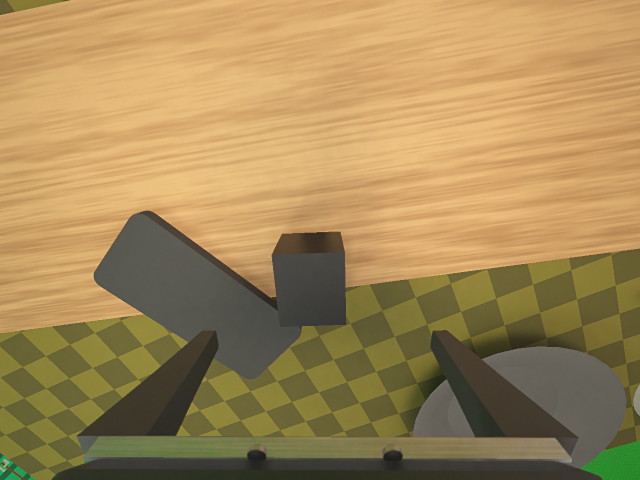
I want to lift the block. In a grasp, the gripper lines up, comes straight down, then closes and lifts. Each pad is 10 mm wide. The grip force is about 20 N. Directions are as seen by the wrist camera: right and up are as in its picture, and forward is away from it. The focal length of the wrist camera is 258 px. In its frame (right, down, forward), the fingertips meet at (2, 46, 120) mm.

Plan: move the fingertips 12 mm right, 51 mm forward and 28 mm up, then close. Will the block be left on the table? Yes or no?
No

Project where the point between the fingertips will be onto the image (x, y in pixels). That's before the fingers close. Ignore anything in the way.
(340, 266)

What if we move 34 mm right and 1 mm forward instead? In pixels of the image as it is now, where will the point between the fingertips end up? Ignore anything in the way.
(395, 337)

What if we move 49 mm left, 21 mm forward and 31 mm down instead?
(233, 380)
